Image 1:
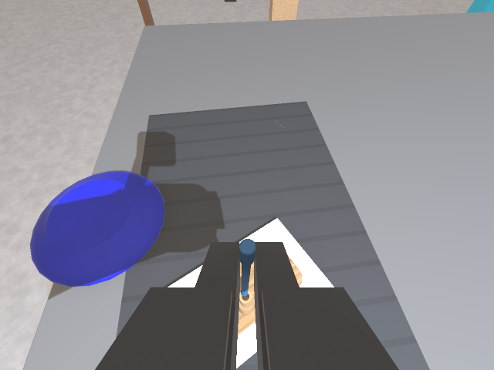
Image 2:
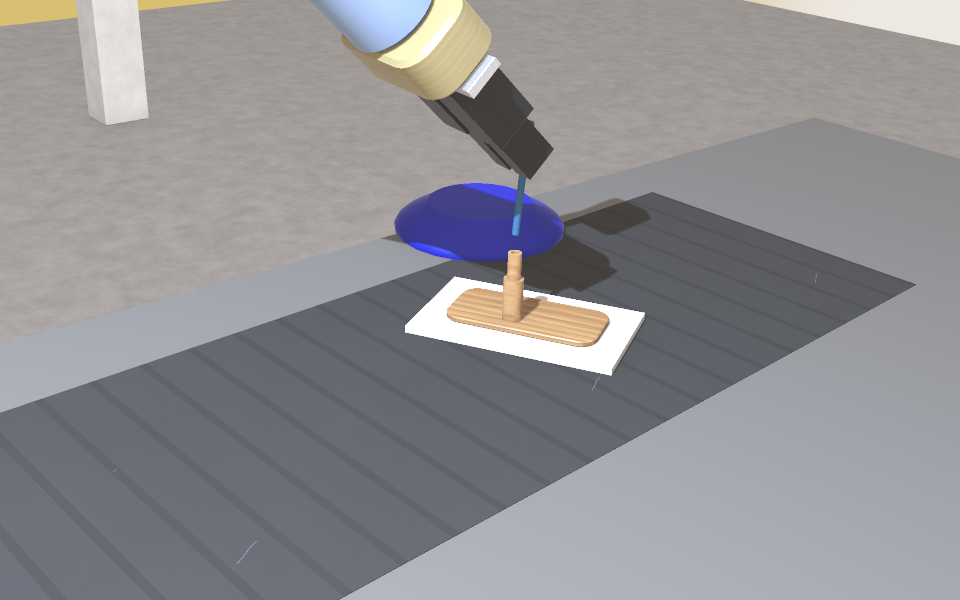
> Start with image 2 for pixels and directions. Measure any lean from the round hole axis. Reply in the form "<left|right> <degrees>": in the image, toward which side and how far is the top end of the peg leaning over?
right 4
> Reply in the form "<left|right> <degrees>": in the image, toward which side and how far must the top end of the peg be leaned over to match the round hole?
left 4
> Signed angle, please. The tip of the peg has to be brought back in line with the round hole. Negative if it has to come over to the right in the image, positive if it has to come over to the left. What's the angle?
-4°
